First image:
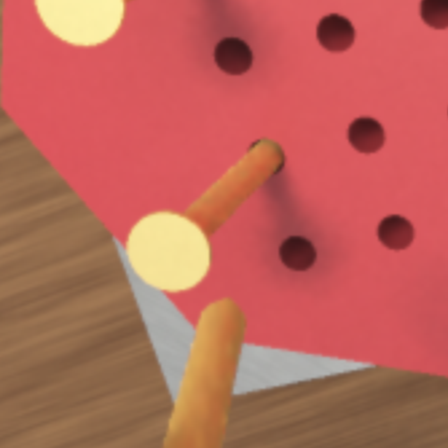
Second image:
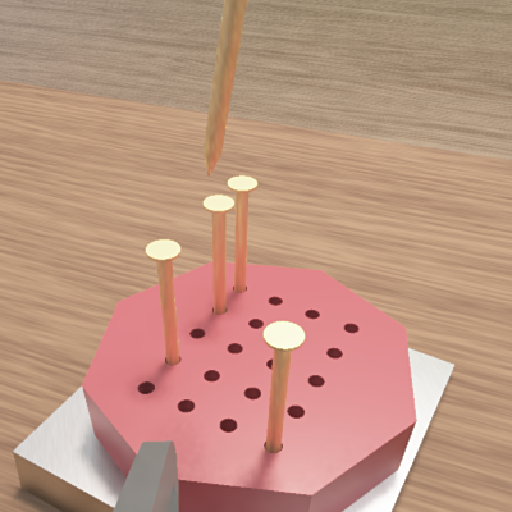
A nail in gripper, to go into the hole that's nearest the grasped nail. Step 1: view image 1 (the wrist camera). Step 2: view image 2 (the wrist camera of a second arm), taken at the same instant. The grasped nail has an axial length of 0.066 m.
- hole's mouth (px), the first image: (366, 135)
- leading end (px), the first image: (228, 300)
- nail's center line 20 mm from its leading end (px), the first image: (210, 374)
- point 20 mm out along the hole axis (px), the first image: (335, 172)
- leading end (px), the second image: (208, 175)
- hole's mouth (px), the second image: (211, 375)
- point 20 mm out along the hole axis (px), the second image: (210, 329)
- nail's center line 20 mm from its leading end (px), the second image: (221, 94)
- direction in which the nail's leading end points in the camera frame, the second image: [-0.17, 0.59, 0.79]
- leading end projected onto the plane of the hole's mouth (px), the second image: (213, 375)
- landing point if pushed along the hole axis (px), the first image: (368, 132)

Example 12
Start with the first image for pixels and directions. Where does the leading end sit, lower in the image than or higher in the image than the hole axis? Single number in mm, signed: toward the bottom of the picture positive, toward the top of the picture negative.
0

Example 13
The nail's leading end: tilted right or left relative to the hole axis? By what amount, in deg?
12 degrees left

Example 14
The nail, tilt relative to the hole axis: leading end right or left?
left

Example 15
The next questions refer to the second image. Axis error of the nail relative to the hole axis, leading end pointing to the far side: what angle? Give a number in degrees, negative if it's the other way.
8

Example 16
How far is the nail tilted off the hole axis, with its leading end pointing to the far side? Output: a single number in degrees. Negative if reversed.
8
